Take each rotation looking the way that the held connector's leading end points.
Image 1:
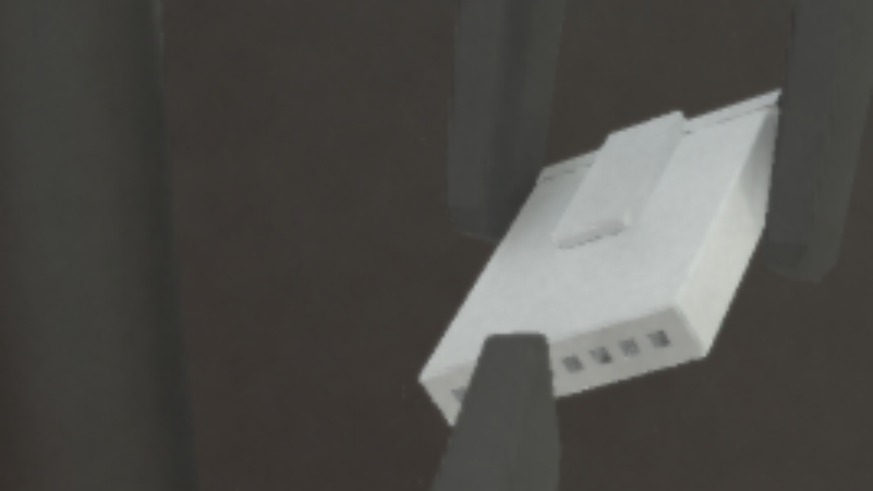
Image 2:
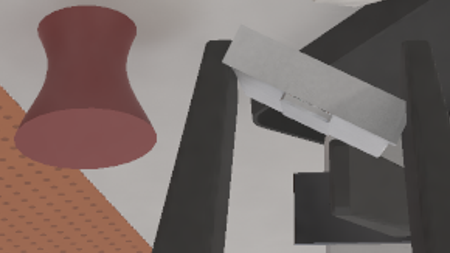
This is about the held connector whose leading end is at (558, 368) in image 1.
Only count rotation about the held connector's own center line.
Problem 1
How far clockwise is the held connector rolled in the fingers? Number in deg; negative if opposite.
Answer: 25.4

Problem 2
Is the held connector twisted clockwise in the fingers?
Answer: yes
